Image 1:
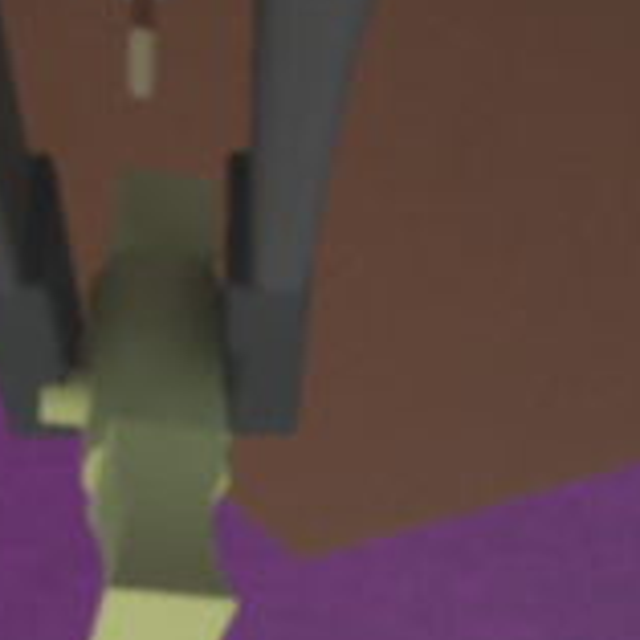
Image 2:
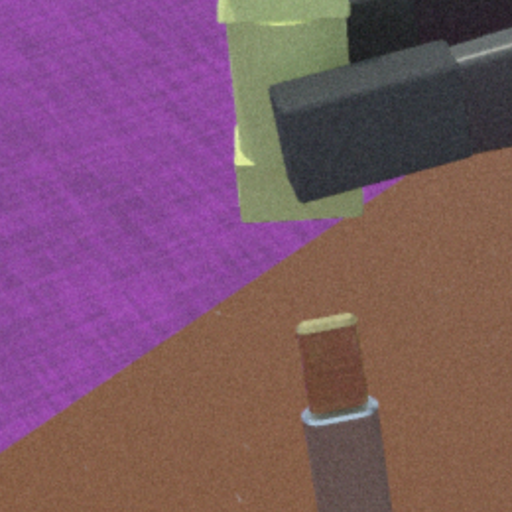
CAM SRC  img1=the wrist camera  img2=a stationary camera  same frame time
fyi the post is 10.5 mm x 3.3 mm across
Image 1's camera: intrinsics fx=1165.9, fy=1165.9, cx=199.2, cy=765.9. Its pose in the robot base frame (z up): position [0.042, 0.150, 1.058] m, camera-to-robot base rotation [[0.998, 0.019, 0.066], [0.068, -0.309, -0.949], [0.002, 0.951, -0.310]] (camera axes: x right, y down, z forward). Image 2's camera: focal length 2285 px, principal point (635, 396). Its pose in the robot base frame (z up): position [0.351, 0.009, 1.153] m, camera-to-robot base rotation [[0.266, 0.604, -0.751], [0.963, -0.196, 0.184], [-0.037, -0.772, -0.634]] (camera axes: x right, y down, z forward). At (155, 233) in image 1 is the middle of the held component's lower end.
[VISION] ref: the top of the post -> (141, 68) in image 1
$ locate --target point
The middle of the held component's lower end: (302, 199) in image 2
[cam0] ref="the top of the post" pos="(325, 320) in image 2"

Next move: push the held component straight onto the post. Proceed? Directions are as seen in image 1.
No. Tilt the held component's tail end 2.8° away from the camera, pivoting on its leading end. Roll it 8.5° counterclockwise, as seen from its tail end. Shift the held component 2 mm left and 1 mm towards the camera. Then slide it straight on.
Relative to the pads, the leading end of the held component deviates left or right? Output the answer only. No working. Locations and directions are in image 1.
Left
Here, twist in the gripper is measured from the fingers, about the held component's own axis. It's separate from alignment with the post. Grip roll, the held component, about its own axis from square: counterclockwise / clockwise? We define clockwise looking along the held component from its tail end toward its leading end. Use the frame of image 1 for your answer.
Clockwise
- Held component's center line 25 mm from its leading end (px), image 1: (155, 396)
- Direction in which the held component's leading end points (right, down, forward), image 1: [-0.01, -0.93, 0.36]
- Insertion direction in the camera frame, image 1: [0.00, -0.95, 0.31]
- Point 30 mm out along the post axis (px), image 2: (302, 170)
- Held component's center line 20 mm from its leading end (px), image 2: (292, 91)
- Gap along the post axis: 26 mm
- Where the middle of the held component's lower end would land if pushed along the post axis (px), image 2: (322, 328)
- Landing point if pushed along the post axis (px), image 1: (157, 75)
